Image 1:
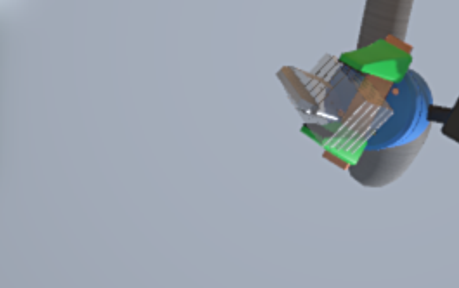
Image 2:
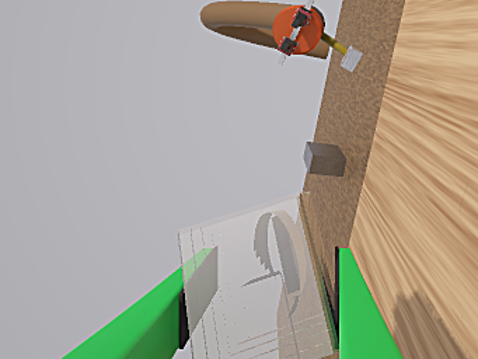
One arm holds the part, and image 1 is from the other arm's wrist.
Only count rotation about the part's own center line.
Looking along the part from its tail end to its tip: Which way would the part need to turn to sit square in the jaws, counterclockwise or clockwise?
Clockwise

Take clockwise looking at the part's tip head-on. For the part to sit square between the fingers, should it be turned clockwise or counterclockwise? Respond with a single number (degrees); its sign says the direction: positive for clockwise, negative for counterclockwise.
-17

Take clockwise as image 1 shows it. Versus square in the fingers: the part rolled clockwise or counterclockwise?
Clockwise
